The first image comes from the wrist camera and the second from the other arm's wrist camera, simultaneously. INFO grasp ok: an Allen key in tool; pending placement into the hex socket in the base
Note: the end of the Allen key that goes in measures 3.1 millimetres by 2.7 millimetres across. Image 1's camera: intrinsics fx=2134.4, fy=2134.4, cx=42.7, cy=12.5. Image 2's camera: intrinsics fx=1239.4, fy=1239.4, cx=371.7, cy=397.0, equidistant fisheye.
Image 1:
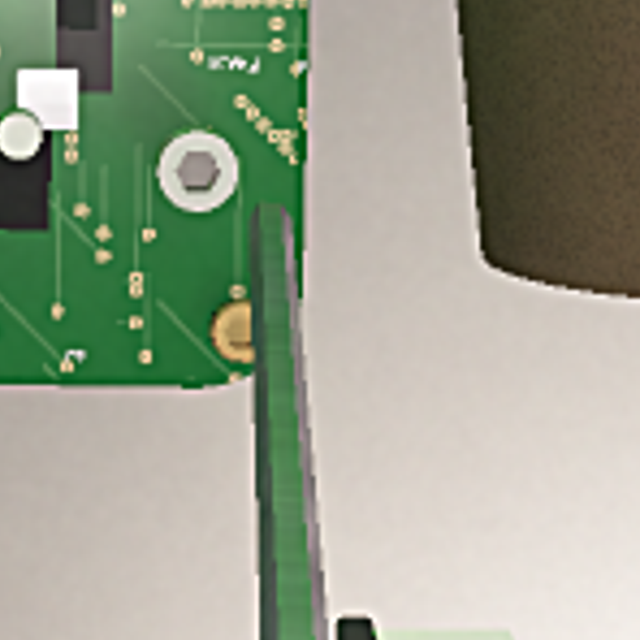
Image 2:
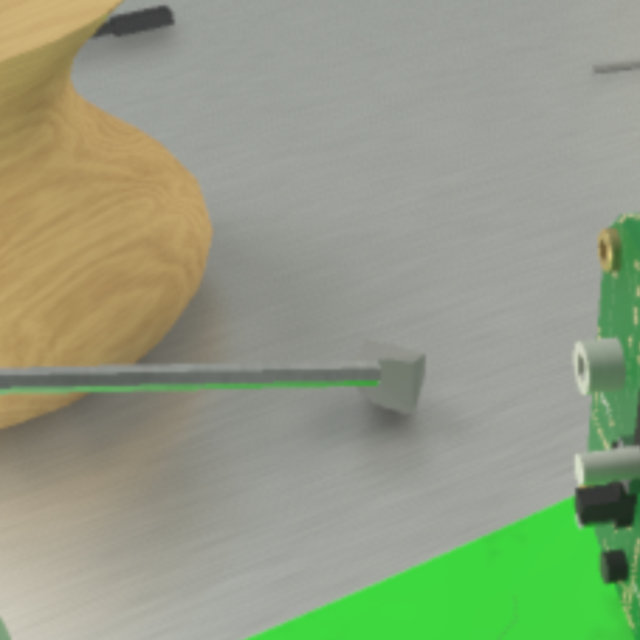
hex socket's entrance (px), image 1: (198, 171)
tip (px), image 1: (269, 219)
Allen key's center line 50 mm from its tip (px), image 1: (288, 539)
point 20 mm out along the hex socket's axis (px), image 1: (217, 205)
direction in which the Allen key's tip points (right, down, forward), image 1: [0.08, -0.22, 0.97]
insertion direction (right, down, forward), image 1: [0.00, -0.05, 1.00]
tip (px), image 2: (378, 373)
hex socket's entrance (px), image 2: (581, 368)
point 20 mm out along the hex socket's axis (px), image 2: (423, 386)
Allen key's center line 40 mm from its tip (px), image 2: (52, 379)
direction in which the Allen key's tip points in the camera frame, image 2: [0.97, -0.02, 0.25]
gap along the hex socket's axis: 25.1 mm
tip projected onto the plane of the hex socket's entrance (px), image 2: (574, 351)
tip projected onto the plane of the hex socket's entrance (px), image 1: (238, 175)
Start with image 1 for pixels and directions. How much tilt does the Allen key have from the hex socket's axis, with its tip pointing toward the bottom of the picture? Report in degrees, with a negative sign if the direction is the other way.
-10
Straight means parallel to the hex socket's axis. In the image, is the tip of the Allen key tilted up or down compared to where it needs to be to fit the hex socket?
up
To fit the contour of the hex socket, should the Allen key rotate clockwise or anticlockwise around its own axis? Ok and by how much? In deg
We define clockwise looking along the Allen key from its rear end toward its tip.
Unclear from this view: somewhere between 7 deg clockwise and 20 deg anticlockwise. A closer look or another angle would help.
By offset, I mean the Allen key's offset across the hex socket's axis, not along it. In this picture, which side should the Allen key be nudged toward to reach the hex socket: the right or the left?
It should be nudged toward the left.
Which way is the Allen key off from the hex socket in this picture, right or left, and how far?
Right, 3.4 mm
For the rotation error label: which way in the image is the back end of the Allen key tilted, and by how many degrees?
Left, 5°
